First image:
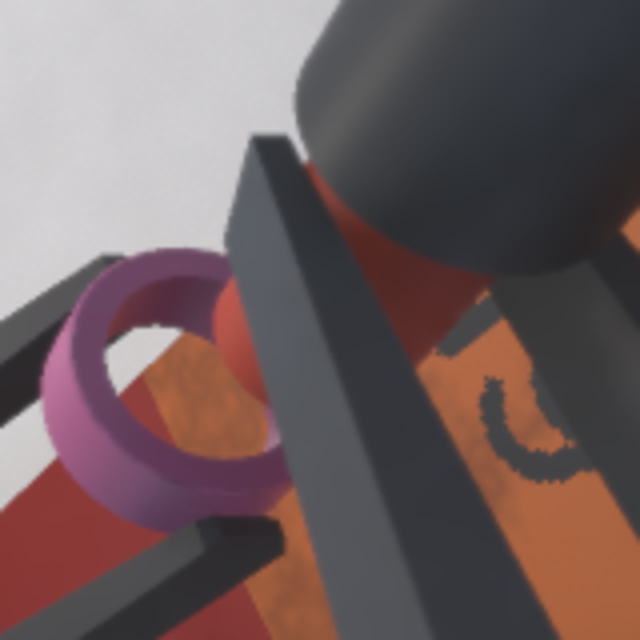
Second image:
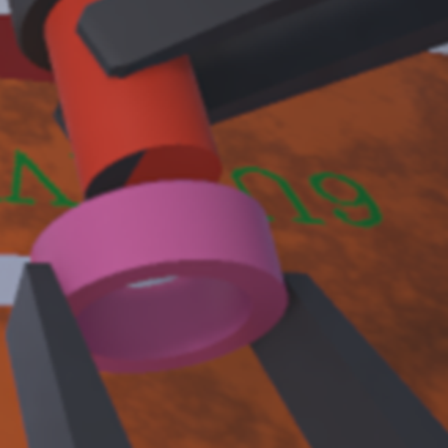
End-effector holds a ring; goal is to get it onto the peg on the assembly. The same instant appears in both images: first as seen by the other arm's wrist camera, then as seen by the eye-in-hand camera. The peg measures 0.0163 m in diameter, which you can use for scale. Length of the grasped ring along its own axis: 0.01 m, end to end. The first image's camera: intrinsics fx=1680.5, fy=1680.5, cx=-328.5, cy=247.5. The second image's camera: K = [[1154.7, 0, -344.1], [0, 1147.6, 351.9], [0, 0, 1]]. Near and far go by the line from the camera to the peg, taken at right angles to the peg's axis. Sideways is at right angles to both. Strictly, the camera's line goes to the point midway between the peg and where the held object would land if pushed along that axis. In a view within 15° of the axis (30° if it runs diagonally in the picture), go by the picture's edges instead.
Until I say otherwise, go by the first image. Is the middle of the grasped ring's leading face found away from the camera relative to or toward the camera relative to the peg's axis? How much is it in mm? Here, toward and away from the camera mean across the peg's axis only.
0.5 mm away
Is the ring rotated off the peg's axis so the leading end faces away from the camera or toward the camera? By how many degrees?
2 deg toward
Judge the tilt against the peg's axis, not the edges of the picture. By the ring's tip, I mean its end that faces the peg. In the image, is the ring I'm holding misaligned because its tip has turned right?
Yes
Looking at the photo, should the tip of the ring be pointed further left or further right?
It should be pointed further left.
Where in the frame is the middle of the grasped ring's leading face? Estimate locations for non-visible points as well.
[206, 364]
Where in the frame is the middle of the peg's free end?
[307, 341]
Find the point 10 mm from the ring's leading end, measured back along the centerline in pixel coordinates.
[172, 410]
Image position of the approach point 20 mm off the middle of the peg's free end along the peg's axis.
[228, 446]
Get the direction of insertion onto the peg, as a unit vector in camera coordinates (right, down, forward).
[0.07, -0.55, -0.83]
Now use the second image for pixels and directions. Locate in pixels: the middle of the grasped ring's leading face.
[144, 245]
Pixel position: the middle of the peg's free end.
[151, 185]
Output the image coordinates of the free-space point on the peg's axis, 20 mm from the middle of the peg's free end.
[188, 322]
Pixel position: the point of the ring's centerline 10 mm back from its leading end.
[159, 318]
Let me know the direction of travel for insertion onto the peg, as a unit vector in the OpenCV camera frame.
[-0.01, -0.88, 0.48]
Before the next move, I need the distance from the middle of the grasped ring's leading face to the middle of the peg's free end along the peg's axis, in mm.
11.5
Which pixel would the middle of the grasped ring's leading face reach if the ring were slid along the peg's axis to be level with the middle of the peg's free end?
[124, 168]
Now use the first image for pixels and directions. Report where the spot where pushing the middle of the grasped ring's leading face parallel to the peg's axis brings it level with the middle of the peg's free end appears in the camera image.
[250, 299]
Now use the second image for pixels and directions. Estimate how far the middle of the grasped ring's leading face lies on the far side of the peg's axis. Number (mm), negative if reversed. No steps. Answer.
-5.3
